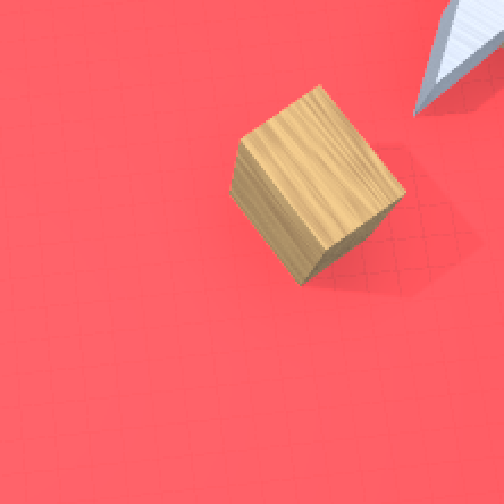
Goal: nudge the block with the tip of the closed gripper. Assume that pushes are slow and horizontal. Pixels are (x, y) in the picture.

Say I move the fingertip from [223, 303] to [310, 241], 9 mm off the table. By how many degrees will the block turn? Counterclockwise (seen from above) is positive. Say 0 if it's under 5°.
28
